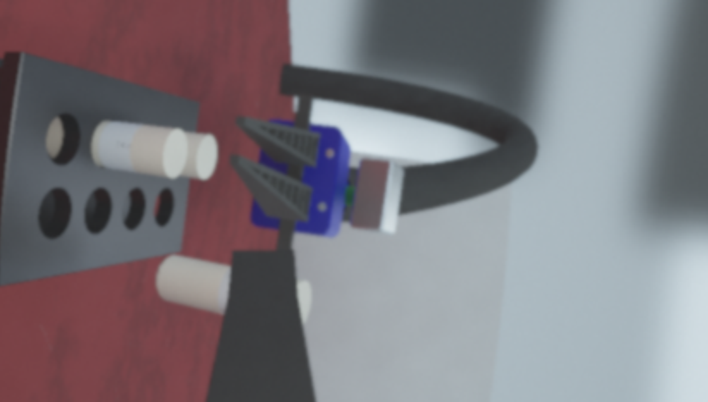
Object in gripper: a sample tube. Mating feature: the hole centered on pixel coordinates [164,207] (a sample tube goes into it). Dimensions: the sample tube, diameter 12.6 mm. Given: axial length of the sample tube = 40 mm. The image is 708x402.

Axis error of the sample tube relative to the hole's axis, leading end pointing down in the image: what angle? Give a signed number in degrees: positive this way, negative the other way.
1
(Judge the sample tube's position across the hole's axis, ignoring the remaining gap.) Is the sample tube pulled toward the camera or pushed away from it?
pulled
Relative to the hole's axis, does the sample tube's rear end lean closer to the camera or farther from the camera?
Closer
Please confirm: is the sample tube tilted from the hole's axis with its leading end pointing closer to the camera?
No
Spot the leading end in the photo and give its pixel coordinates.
[168, 277]
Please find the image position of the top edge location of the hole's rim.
[168, 187]
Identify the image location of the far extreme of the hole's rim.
[173, 210]
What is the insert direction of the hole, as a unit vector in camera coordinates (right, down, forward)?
[-0.93, -0.14, 0.33]
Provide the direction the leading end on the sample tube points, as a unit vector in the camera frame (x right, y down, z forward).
[-0.89, -0.11, 0.43]
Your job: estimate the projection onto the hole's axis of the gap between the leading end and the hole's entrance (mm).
19.8
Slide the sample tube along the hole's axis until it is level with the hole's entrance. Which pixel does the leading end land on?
[110, 263]
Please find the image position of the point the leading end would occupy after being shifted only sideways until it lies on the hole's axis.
[218, 217]
